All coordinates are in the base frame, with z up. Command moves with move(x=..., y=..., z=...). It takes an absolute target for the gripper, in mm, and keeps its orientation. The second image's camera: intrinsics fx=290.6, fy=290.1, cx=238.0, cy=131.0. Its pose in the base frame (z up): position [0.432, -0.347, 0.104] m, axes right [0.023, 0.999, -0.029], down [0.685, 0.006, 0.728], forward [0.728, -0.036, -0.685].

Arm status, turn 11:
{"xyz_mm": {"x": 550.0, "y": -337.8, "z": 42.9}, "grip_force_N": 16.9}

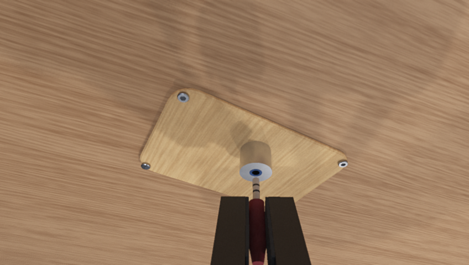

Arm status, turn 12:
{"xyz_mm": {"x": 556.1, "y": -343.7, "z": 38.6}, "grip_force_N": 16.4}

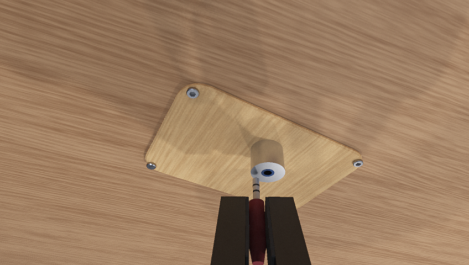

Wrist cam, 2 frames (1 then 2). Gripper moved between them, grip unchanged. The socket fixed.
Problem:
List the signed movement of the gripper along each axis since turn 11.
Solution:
{"x": 6.1, "y": -5.9, "z": -4.3}
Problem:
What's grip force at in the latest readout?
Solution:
16.4 N
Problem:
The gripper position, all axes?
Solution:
{"x": 556.1, "y": -343.7, "z": 38.6}
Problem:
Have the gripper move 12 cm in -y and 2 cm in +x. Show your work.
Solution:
Now at {"x": 556.1, "y": -343.7, "z": 38.6}
Move by {"x": 20.0, "y": -120.0, "z": 0.0}
x: 556.1 + 20.0 = 576.1
y: -343.7 - 120.0 = -463.7
z: 38.6 + 0.0 = 38.6
Final answer: move(x=576.1, y=-463.7, z=38.6)
